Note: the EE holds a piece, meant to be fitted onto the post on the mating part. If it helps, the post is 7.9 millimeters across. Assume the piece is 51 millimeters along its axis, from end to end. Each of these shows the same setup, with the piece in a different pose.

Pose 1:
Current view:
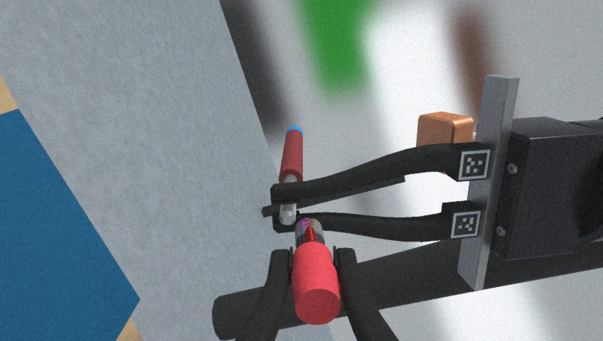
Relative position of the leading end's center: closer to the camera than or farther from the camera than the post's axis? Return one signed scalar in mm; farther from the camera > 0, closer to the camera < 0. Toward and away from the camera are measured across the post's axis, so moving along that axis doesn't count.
+4.7
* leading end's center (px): (308, 229)
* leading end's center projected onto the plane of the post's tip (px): (308, 229)
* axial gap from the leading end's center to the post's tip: 0.4 mm

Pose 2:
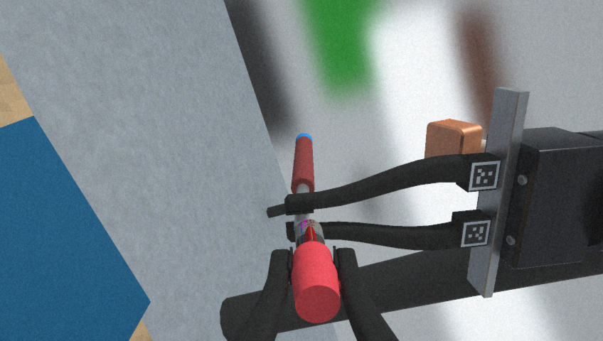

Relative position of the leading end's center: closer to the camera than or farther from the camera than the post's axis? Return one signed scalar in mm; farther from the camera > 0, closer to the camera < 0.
-0.9
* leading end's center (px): (308, 231)
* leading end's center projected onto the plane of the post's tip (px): (308, 228)
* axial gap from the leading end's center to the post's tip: 2.8 mm
